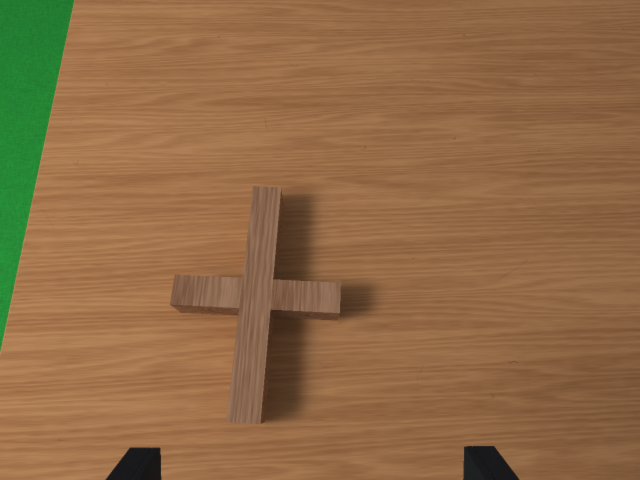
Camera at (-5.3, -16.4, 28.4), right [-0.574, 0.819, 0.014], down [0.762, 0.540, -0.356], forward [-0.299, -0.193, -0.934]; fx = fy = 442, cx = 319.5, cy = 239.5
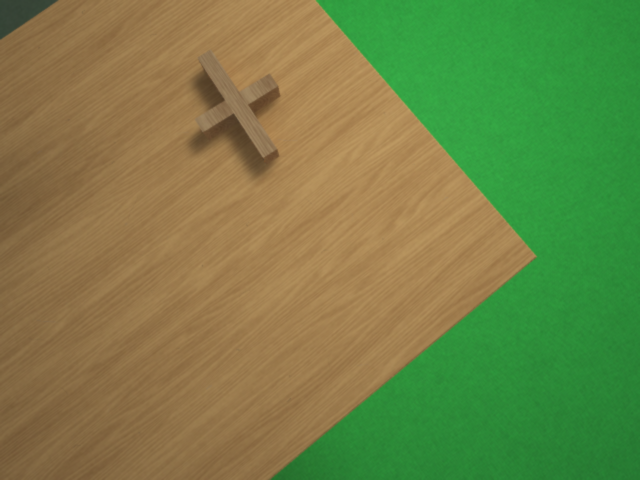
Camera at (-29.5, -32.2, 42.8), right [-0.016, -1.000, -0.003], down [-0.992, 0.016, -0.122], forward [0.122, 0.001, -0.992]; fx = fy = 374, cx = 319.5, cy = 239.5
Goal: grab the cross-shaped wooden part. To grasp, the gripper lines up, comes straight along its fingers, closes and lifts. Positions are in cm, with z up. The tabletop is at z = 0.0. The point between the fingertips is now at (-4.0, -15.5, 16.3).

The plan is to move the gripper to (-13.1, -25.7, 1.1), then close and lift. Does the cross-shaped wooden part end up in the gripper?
Yes.

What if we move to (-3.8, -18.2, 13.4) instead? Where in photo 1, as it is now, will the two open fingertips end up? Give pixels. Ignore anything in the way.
(120, 415) and (353, 414)

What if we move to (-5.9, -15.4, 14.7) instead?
(226, 410) and (478, 410)
